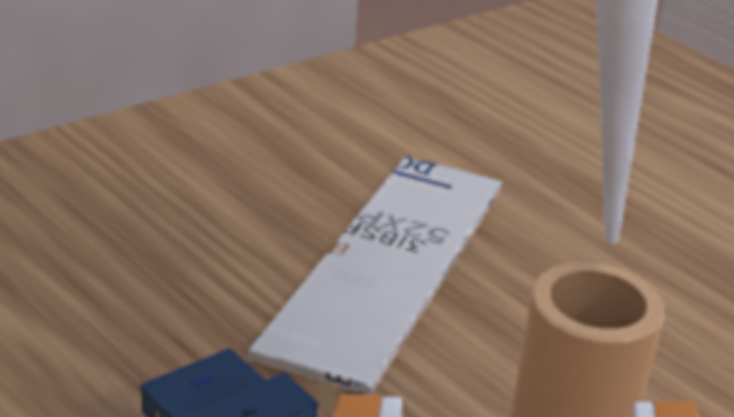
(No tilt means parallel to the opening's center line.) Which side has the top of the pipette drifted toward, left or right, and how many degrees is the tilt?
Left, 7.3°

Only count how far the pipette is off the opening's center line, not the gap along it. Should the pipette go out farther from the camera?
No
